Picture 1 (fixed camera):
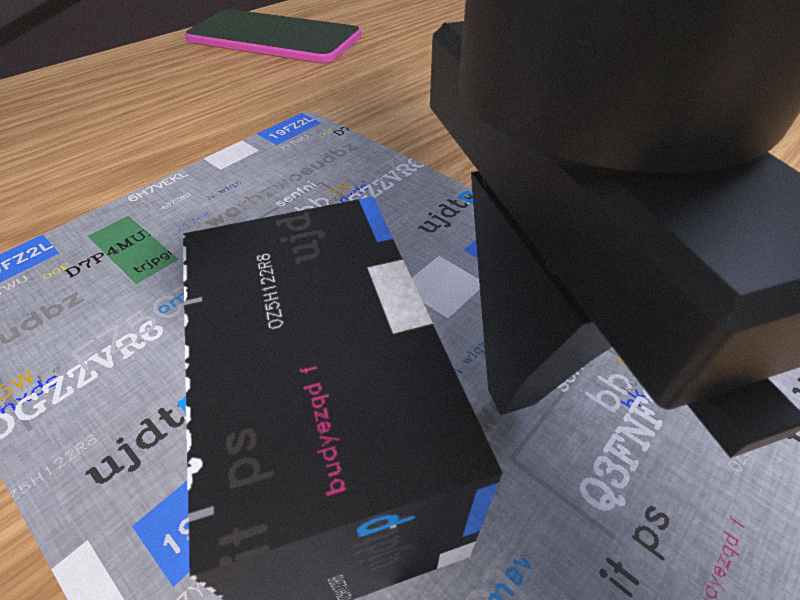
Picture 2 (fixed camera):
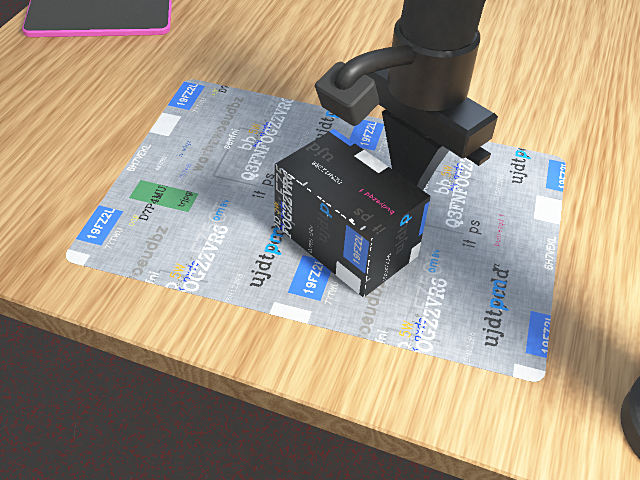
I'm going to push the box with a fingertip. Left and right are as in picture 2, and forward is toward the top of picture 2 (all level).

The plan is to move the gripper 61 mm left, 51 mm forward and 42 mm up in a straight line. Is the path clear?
Yes.
